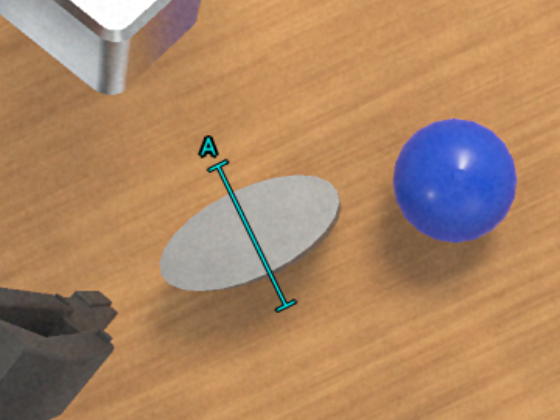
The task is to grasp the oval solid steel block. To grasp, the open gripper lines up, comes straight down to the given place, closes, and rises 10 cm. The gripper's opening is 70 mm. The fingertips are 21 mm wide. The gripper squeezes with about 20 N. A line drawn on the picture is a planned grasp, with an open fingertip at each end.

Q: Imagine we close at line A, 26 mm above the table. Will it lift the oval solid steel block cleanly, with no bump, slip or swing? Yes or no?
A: Yes
